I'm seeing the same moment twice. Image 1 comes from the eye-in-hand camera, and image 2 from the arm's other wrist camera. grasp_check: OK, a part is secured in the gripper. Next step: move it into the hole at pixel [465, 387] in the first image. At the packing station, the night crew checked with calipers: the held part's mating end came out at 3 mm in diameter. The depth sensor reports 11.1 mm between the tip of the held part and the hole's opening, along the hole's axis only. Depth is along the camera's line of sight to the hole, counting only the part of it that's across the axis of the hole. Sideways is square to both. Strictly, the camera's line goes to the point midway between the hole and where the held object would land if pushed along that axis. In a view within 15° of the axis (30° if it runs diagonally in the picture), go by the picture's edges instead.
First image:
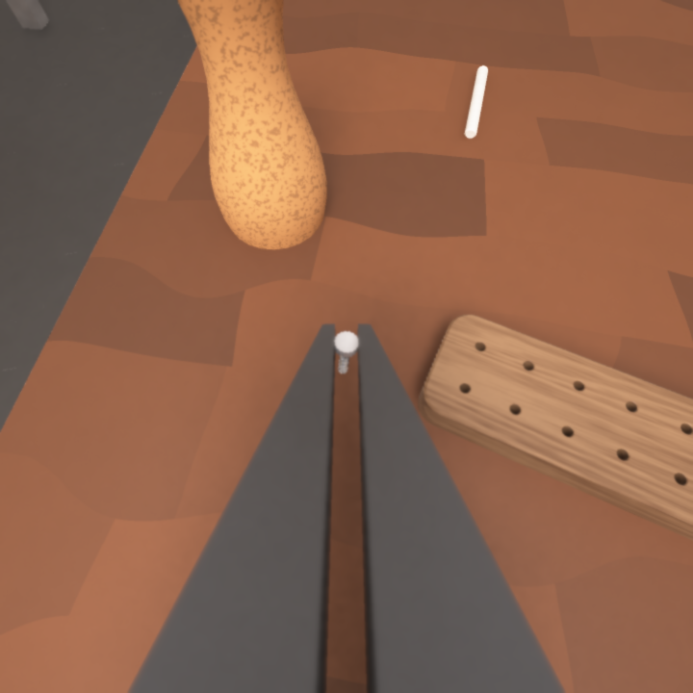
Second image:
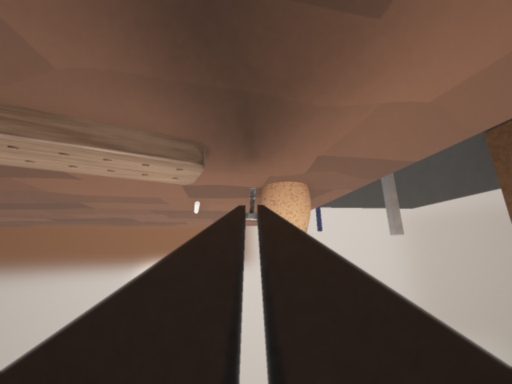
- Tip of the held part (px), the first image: x=342, y=369
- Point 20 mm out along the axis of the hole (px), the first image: x=481, y=365
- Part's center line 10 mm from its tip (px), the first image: x=344, y=355
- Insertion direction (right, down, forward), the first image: [0.00, 0.44, 0.90]
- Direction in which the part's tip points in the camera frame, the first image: [-0.07, 0.49, 0.87]
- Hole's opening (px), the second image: x=179, y=169
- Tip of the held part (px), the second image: x=253, y=188
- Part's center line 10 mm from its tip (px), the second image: x=252, y=205
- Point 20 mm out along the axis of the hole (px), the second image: x=177, y=203
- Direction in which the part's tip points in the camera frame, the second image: [0.05, -0.98, 0.19]
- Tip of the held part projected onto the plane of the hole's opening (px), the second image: x=252, y=170
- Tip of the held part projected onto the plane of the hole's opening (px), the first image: x=343, y=381
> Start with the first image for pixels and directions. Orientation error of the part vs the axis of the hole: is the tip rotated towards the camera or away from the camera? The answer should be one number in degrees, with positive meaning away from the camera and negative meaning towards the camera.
-4.9
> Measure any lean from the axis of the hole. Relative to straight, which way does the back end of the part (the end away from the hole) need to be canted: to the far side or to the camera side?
Camera side
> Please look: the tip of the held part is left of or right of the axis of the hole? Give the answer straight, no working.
Left
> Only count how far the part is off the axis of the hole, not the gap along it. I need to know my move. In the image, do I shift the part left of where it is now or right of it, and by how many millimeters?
Right of it, 40.7 mm
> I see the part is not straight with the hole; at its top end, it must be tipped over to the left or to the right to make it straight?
It must be tipped to the left.
